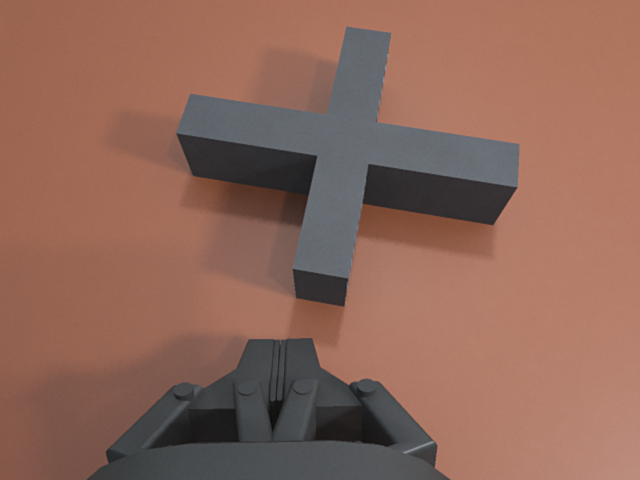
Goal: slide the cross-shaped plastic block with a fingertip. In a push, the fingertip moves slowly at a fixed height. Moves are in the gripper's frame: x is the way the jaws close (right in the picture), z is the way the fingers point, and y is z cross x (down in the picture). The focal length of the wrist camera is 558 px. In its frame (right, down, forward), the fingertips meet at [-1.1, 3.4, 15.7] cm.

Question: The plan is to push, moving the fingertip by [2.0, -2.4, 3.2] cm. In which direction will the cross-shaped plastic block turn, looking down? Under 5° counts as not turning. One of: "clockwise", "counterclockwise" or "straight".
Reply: counterclockwise
